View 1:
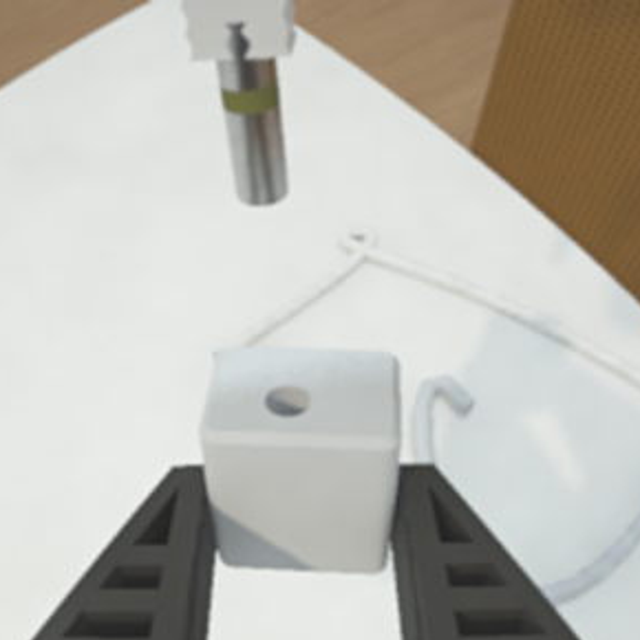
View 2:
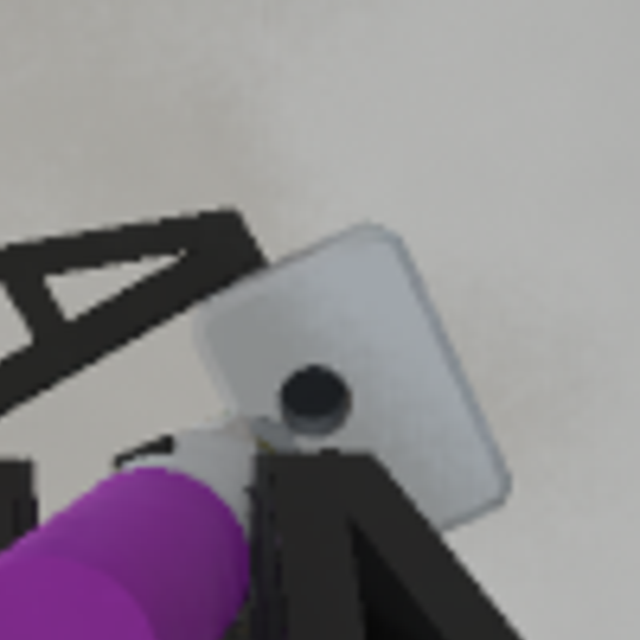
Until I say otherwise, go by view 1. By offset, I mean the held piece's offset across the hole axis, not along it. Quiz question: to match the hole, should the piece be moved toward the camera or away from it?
Away from it
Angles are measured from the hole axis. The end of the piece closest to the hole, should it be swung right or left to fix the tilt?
It should be swung left.
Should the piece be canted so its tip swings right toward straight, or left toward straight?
Left
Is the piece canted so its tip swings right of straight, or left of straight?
Right
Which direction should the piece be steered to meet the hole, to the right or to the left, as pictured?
It should be steered to the right.
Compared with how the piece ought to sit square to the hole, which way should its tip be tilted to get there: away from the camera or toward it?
Toward it
